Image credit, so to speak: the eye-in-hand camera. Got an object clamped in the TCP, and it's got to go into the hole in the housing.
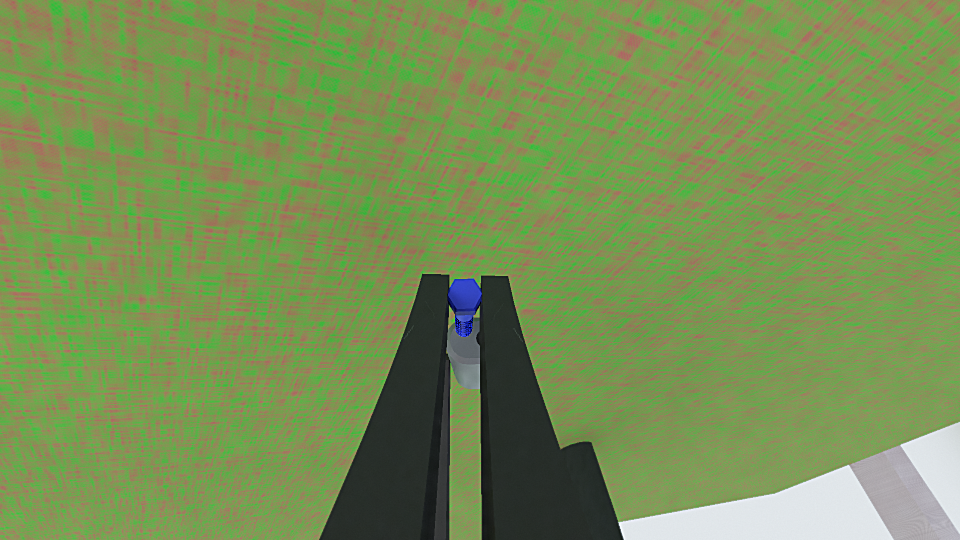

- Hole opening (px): (485, 338)
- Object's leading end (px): (463, 328)
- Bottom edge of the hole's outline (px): (485, 347)
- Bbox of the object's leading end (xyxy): [455, 320, 472, 337]
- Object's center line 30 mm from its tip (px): (464, 301)
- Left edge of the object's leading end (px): (455, 328)
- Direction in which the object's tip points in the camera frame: [-0.03, 0.32, 0.95]
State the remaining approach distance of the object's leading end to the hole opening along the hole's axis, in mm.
Can't tell exactly when looking along the axis: about 1 to 19 mm. A side view would help.
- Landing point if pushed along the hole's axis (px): (464, 335)
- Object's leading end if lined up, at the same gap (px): (485, 331)
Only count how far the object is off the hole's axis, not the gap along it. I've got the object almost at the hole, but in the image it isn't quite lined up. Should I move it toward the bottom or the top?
bottom
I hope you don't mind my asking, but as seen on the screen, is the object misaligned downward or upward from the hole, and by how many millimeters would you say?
Upward, 1 mm
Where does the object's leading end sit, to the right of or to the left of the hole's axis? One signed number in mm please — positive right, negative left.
-6
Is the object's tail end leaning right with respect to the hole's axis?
Yes
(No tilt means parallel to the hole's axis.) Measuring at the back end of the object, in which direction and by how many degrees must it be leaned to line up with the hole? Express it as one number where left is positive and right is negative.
+2°
